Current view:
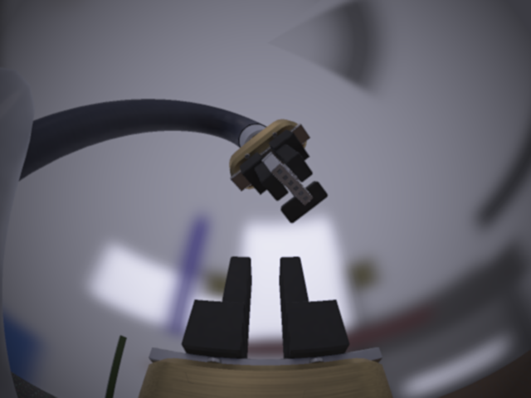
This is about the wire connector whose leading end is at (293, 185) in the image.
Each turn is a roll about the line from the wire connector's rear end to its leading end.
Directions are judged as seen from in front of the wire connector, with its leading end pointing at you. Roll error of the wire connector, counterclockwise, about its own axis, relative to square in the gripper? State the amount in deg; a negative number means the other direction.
+6
